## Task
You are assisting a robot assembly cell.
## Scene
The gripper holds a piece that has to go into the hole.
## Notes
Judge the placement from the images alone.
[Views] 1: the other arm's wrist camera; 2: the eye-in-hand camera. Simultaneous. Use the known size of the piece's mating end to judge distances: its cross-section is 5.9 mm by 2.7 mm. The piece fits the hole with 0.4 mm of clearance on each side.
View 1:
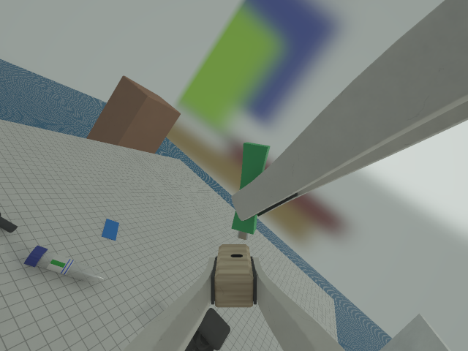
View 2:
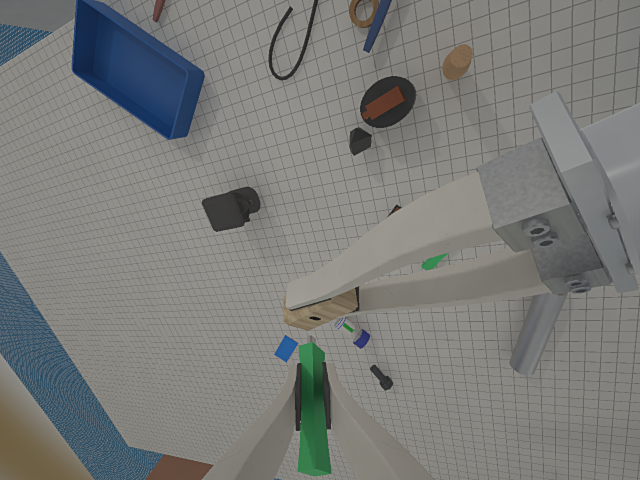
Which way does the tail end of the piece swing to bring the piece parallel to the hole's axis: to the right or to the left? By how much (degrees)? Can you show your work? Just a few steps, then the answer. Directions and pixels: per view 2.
Tip at (311, 338)
50 mm back along its center line: (314, 466)
If it were straight, that would be at (319, 468)
The difference has a component of 3.7 px to the left
At about 2.71 px/mm, that's 3.7 / 2.71 = 1.4 mm
Its tail end leans asin(1.4 / 50) = 2° that way, so its tip points to the right
Answer: 2° right
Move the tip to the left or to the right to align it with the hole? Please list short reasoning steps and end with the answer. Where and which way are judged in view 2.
Tip at (311, 338), hole at (315, 318)
Gap along the axis ≈ 10.5 mm
Pushed straight in, it lands at (310, 317)
Its miss has a component of 4.6 px to the left
Scale that way ≈ 2.02 px/mm
Offset = 4.6 / 2.02 = 2.3 mm
Answer: right
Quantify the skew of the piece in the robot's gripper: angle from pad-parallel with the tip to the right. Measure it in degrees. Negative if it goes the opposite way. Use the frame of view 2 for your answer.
0
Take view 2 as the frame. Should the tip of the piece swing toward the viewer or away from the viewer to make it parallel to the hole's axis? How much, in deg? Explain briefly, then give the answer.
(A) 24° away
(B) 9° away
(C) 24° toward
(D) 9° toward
If it were straight, the piece would be seen about 71° from end-on
It's seen about 62° from end-on
Its tail end leans 71 - 62 = 9° toward the viewer, so its tip points away from the viewer
Answer: D
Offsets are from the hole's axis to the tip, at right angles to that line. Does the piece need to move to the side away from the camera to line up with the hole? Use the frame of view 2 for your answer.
Yes
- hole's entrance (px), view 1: (236, 255)
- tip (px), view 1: (242, 237)
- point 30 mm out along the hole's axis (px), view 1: (236, 203)
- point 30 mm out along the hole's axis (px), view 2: (319, 382)
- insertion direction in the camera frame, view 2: [-0.07, -0.80, 0.59]
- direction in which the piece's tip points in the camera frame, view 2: [-0.04, -0.70, 0.71]
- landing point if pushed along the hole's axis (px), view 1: (242, 255)
